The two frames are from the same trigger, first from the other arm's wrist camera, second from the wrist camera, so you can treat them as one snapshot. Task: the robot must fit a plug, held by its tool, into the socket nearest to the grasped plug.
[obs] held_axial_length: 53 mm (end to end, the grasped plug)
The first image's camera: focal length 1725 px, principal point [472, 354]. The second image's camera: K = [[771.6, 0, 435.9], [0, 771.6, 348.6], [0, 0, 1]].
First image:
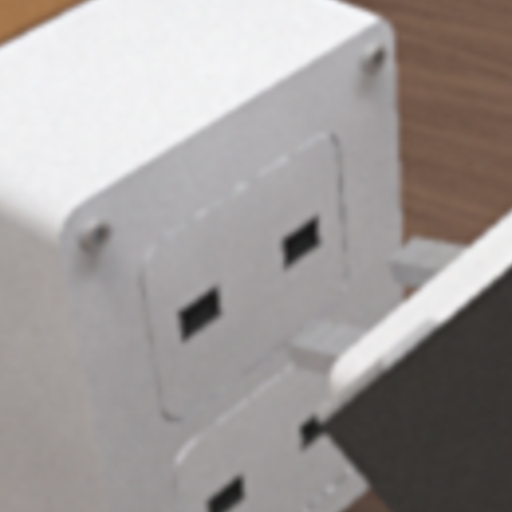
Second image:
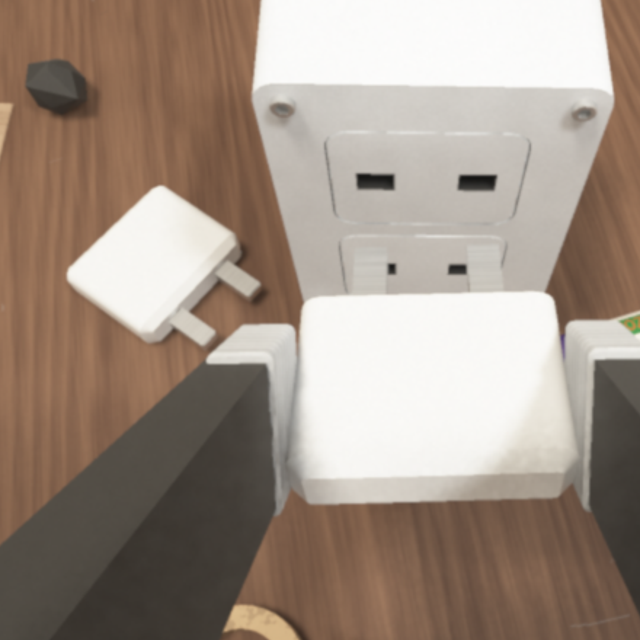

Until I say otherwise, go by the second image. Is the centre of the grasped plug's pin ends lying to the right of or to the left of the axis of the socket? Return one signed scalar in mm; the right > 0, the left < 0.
-0.2
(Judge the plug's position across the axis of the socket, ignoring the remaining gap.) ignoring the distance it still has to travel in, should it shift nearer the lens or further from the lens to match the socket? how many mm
further from the lens, 6.0 mm
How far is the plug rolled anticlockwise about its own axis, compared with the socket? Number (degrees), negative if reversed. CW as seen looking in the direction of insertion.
2
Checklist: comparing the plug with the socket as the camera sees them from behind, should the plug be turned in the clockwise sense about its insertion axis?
Yes
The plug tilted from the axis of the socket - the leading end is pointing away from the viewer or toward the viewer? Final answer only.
Away
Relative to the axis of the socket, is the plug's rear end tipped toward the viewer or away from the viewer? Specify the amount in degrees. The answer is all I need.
Toward, 16 deg
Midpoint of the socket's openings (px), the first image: [252, 277]
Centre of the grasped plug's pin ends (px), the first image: [353, 299]
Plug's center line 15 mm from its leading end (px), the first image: [431, 316]
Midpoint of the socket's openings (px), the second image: [426, 182]
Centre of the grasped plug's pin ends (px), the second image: [426, 251]
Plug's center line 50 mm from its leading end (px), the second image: [433, 472]
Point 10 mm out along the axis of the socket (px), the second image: [427, 221]
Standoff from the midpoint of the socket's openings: 20.8 mm
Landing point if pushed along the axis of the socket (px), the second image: [425, 165]
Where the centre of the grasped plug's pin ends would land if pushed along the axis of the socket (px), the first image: [246, 246]
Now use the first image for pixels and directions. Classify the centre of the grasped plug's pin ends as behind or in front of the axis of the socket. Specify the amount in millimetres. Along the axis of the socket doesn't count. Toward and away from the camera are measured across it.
In front, 4.7 mm
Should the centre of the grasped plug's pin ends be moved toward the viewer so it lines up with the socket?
No
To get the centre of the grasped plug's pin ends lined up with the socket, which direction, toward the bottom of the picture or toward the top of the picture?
Down
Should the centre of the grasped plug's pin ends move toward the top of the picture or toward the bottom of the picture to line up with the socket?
Down
